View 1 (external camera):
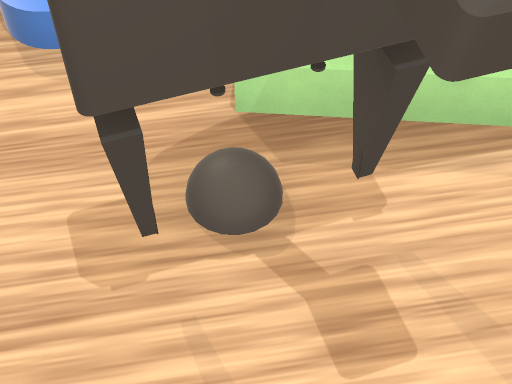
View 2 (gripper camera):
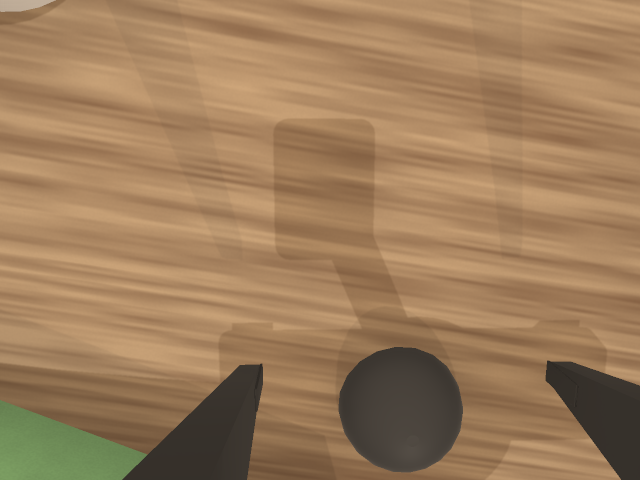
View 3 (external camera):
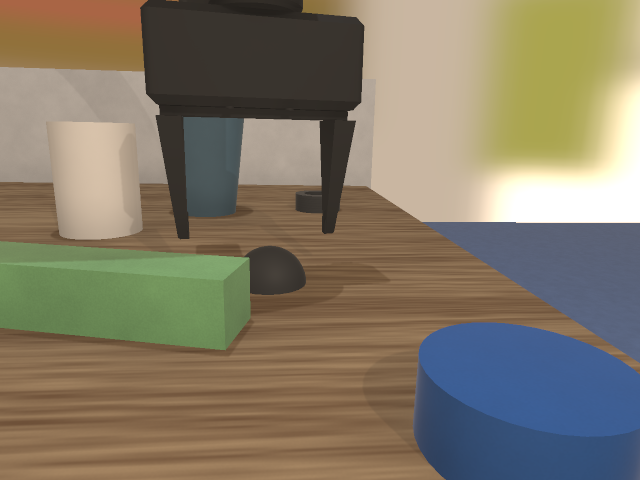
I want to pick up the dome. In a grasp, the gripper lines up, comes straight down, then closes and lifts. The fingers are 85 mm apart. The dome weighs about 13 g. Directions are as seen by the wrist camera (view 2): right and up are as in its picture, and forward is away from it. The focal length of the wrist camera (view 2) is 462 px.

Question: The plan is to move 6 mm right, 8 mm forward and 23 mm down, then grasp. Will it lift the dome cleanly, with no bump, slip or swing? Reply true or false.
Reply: false
